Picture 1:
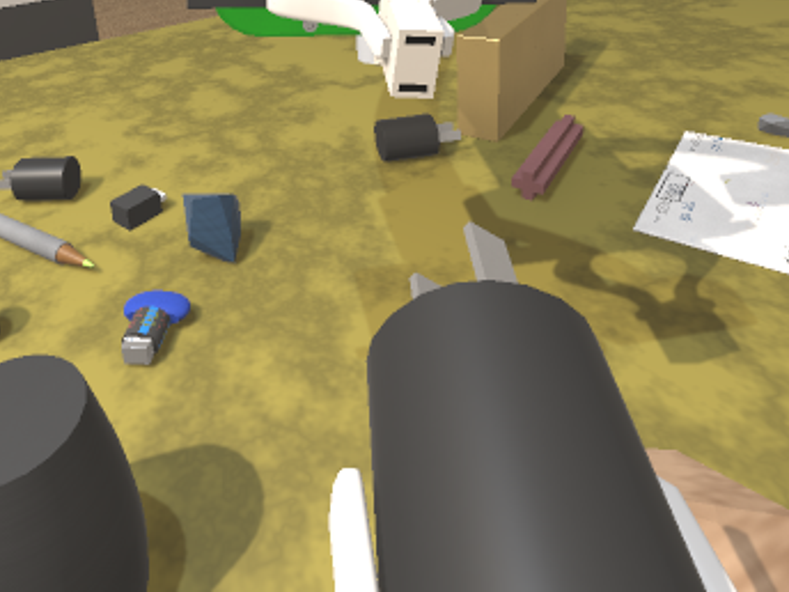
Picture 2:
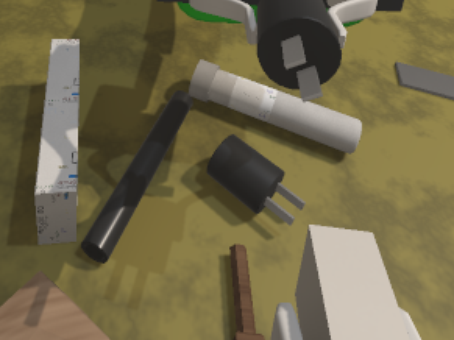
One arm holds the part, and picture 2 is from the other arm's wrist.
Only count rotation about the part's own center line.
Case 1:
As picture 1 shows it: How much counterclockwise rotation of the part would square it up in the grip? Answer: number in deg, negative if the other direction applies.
30
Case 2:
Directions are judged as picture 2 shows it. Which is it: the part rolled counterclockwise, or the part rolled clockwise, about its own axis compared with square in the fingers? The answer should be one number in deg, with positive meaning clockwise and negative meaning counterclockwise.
-30
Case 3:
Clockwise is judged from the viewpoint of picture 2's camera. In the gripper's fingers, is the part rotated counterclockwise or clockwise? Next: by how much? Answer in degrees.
counterclockwise, 30°
